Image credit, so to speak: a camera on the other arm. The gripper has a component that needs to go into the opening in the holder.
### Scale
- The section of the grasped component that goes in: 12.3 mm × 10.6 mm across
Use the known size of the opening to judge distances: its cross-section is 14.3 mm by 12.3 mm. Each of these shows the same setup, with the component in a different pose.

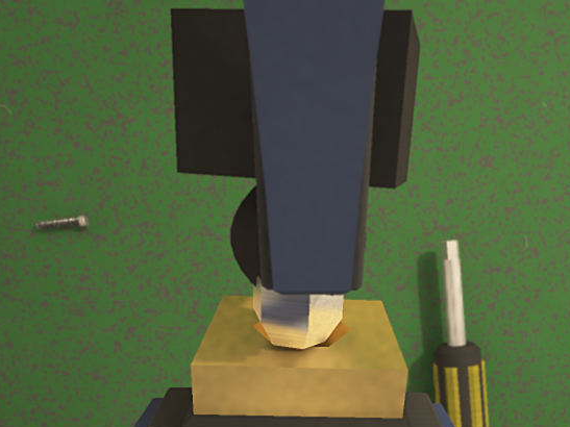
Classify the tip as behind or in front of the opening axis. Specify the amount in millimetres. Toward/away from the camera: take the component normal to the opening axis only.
4.3 mm in front
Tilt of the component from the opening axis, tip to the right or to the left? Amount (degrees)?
0°
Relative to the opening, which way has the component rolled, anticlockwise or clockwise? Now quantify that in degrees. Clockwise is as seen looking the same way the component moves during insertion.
15° clockwise
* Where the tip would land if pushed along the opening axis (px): (295, 340)

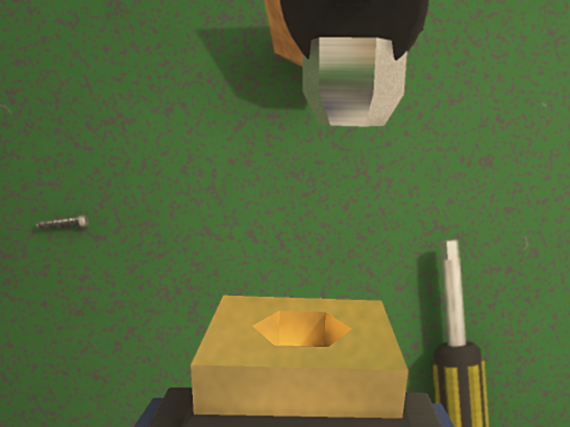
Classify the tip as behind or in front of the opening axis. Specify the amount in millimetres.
0.1 mm behind
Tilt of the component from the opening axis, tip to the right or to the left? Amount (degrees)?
2° right
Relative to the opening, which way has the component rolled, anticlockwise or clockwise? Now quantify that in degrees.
12° clockwise
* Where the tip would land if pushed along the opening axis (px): (338, 328)

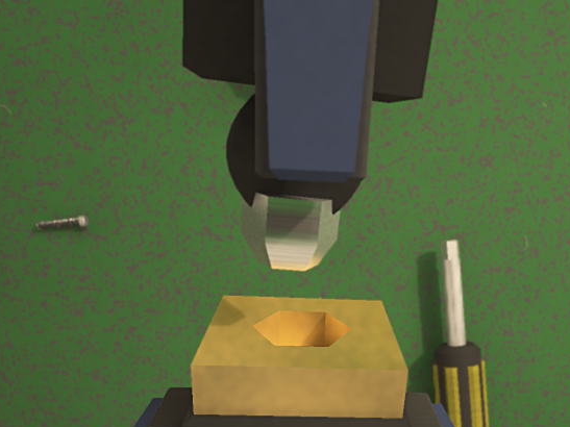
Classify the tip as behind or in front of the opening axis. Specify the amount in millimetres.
2.7 mm in front
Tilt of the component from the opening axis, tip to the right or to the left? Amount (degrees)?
4° left
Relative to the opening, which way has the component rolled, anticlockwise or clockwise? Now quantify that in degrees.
4° anticlockwise
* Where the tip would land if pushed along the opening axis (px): (285, 334)

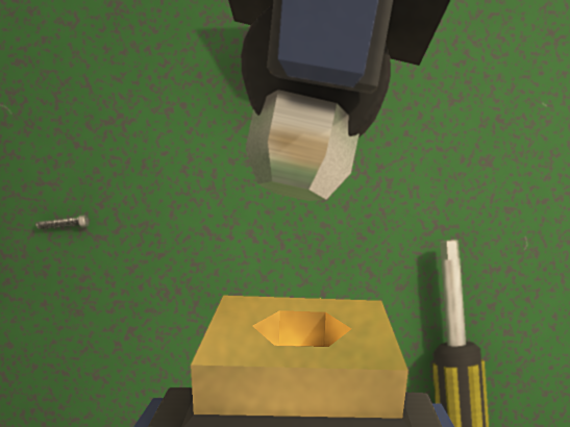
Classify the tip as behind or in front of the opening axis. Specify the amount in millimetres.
7.4 mm in front
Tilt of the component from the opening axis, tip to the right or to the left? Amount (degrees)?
10° left
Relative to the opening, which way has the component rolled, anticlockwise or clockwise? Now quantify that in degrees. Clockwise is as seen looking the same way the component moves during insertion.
3° clockwise
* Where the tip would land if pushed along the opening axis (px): (288, 350)

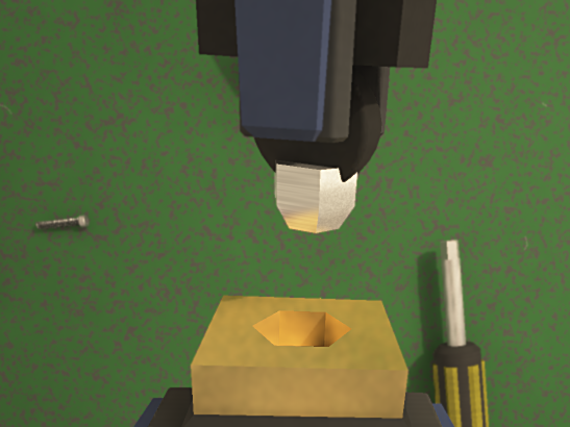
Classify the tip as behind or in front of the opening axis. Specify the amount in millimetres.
5.7 mm behind
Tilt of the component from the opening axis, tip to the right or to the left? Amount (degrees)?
0°
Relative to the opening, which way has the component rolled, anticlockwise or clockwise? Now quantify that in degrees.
24° clockwise
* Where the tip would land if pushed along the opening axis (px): (309, 312)
